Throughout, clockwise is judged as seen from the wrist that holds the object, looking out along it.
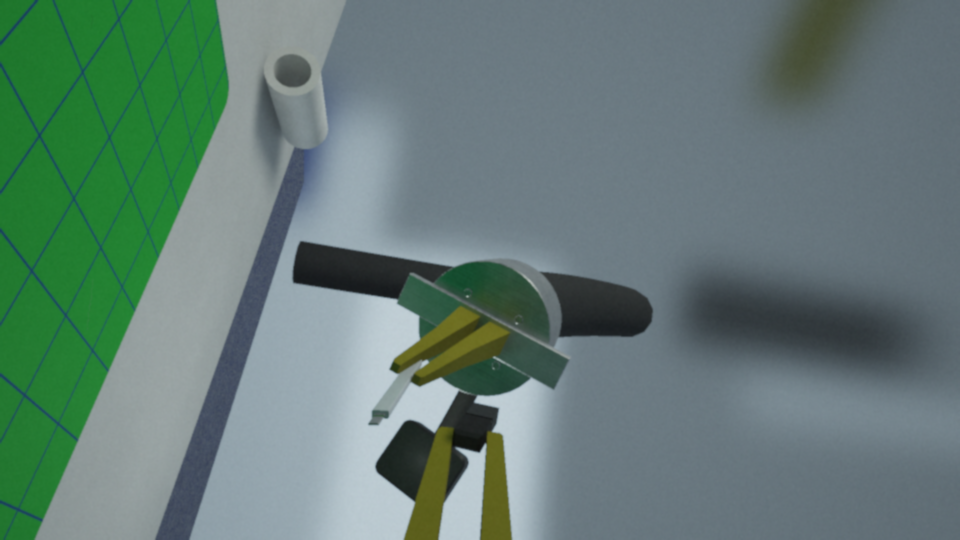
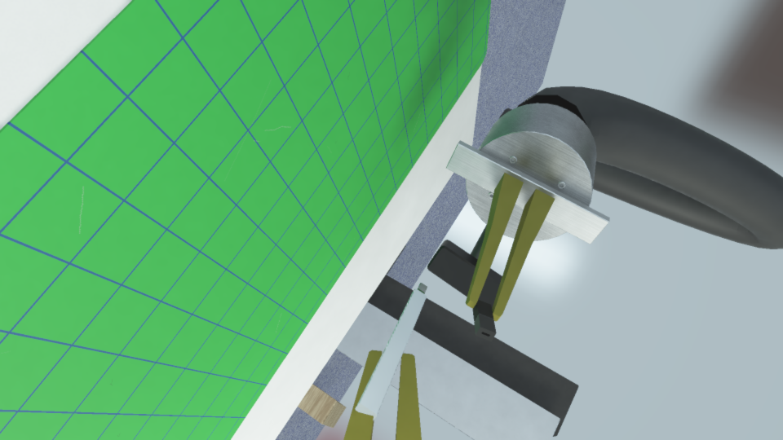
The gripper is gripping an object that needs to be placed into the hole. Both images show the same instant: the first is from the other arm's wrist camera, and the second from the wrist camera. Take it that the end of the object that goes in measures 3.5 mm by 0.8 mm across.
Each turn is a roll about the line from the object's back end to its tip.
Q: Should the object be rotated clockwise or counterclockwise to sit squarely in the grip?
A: counterclockwise

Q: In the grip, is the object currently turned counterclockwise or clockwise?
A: clockwise

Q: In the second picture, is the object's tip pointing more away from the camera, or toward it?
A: away
